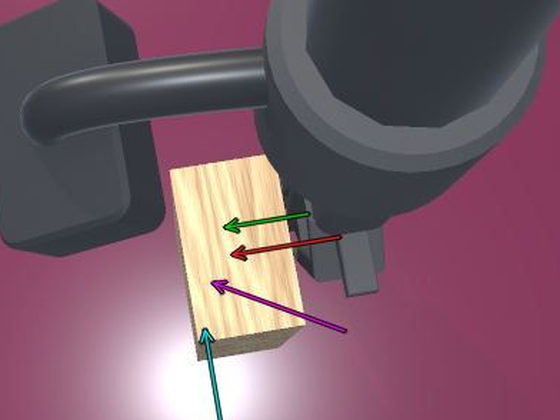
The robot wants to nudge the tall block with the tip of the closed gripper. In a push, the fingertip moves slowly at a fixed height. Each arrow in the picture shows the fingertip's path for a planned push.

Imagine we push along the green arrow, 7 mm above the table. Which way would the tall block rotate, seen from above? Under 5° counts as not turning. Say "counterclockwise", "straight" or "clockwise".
counterclockwise
